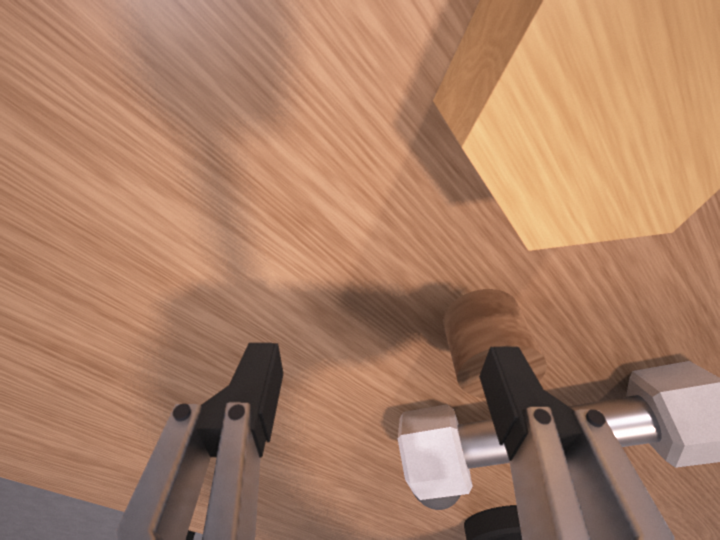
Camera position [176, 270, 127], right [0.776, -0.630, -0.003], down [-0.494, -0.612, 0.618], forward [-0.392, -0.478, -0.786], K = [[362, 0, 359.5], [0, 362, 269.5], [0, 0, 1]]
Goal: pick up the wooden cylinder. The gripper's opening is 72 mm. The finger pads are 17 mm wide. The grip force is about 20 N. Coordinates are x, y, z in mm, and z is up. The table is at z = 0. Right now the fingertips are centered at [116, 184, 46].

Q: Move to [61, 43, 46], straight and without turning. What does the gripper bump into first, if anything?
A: Nothing

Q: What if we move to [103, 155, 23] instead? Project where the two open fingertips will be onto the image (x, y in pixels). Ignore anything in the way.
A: [317, 359] and [475, 362]
